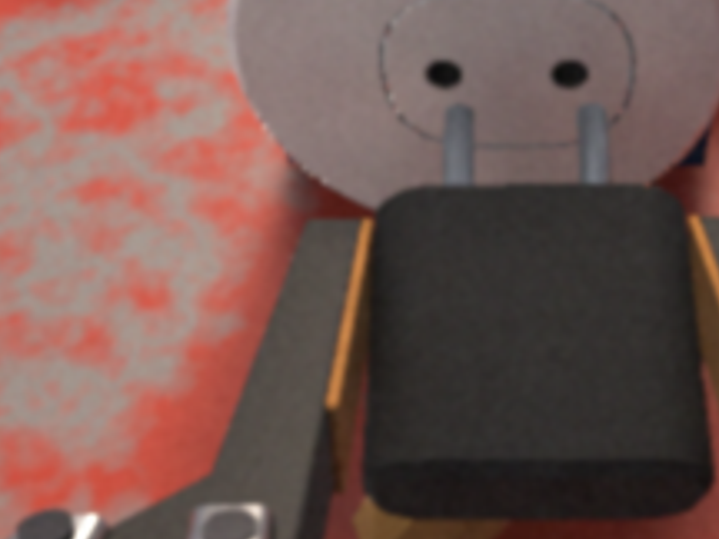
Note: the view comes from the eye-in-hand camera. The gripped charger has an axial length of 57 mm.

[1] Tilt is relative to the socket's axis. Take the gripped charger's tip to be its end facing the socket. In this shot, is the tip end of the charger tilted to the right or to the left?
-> It's tilted to the left.

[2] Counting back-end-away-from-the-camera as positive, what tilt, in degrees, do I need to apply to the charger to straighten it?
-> -10 degrees

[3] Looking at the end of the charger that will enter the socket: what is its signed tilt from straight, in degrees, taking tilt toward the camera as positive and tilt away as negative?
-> 10°

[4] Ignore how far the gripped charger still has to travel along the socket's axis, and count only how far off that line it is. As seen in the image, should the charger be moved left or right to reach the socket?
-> Left

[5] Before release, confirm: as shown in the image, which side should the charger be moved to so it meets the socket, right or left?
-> Left

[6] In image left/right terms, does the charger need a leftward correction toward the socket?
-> Yes

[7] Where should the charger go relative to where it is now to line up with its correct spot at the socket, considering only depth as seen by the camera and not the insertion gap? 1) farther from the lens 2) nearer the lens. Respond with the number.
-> 1

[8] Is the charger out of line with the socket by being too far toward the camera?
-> Yes

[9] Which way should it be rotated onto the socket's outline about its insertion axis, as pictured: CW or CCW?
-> CCW

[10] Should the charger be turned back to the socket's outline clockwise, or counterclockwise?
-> counterclockwise

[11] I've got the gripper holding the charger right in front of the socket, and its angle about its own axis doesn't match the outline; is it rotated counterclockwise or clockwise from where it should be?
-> It's rotated 3° clockwise from where it should be.
